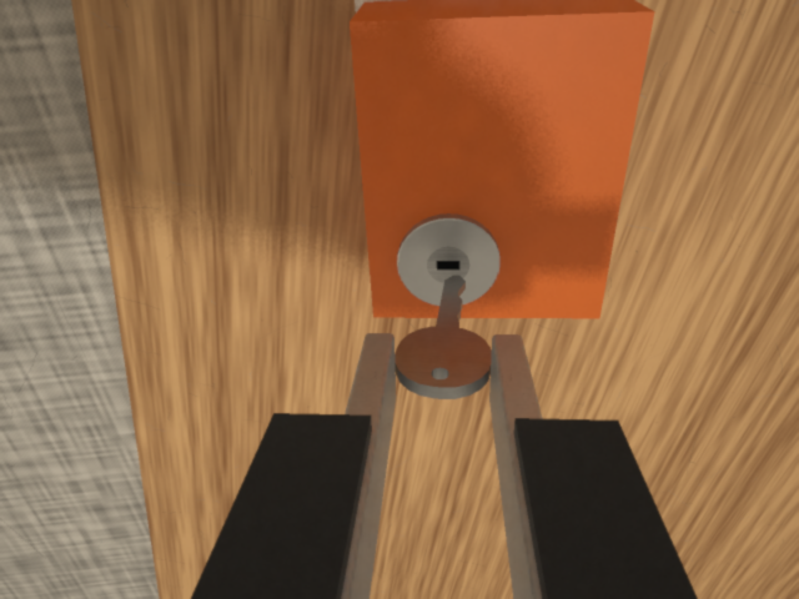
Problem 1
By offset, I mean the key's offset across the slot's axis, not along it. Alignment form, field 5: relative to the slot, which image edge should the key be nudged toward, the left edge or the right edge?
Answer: Left edge
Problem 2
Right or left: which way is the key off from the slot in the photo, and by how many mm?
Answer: Right, 2.3 mm
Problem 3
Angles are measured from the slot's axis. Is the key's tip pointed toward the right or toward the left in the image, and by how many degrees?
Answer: Toward the right, 6°
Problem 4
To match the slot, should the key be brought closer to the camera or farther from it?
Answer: Closer
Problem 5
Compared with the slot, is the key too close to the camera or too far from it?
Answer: Too far
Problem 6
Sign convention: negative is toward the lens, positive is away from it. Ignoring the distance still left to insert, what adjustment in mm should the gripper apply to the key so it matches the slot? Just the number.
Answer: -2.6
